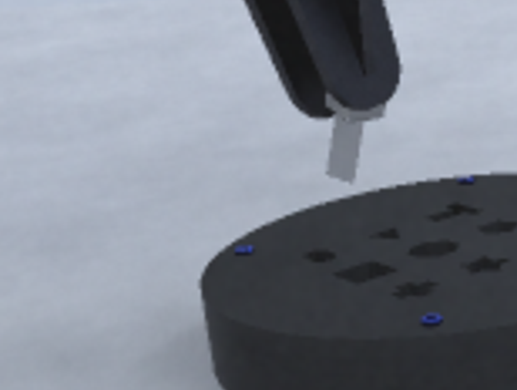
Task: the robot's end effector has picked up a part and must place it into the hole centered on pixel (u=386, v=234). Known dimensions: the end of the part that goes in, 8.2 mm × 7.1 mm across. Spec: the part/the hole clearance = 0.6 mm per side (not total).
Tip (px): [343, 176]
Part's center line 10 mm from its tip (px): [349, 141]
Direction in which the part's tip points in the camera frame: [-0.18, 0.92, 0.35]
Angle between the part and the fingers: 32°
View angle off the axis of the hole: 73°
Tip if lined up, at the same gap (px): [378, 174]
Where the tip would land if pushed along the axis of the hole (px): [352, 236]
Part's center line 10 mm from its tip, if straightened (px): [338, 140]

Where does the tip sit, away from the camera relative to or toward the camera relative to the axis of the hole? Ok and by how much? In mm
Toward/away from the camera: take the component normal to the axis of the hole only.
Can't tell exactly from this view: probably between 7 mm toward and 6 mm away. I'd look again from closer, or from another side.

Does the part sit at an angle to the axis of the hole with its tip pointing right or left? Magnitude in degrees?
16° left

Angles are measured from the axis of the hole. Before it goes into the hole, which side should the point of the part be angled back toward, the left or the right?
It should be angled back toward the right.

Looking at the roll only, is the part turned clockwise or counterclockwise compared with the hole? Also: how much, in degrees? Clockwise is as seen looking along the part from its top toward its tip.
Hard to tell from this view: somewhere between 9° clockwise and 41° counterclockwise. I'd look again from closer, or from another side.
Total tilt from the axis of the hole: 18°
